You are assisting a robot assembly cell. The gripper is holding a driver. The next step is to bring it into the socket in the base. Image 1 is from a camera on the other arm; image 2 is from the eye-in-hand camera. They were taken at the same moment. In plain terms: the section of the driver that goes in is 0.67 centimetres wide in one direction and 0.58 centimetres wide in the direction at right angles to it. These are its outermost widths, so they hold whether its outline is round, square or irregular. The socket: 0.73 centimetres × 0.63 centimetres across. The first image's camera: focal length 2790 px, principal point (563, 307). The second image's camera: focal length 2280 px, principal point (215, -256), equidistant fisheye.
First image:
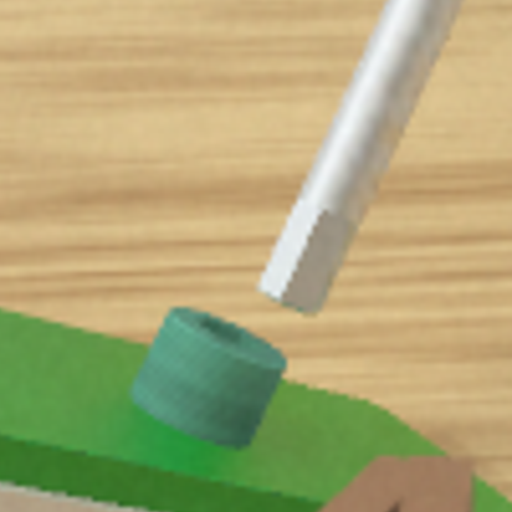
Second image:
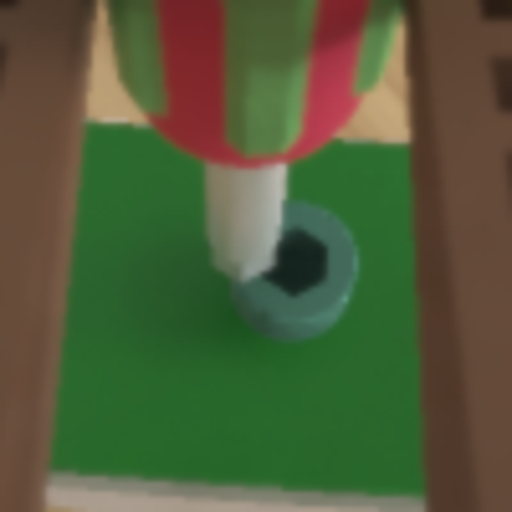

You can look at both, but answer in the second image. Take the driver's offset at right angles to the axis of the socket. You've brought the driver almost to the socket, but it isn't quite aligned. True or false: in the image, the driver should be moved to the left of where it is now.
False

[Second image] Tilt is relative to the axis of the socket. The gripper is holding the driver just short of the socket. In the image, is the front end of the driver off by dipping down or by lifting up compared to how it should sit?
up

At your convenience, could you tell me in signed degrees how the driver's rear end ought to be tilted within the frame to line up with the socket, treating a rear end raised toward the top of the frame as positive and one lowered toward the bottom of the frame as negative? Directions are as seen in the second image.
+3°

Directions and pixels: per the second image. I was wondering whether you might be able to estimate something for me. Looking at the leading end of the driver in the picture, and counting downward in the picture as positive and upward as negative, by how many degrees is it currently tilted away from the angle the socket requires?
-3°

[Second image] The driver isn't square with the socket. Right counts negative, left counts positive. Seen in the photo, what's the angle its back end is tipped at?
2°

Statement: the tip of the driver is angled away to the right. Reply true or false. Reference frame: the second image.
true
